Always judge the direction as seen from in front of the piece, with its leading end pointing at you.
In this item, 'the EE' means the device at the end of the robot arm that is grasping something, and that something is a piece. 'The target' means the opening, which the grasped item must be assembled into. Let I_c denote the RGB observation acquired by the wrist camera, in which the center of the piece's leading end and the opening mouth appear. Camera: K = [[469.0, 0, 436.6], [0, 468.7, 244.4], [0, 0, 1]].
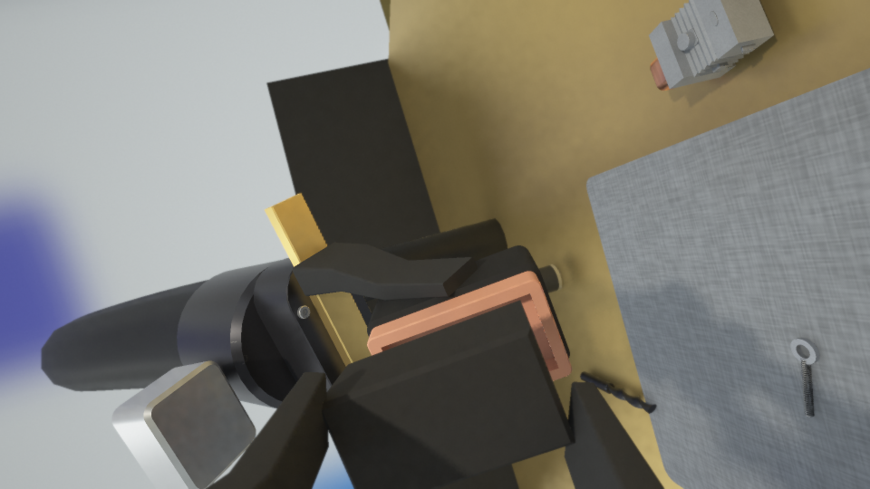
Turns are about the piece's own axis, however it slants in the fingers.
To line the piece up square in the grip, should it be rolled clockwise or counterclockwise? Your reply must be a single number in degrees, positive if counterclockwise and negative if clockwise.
24

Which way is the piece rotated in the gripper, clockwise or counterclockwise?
clockwise
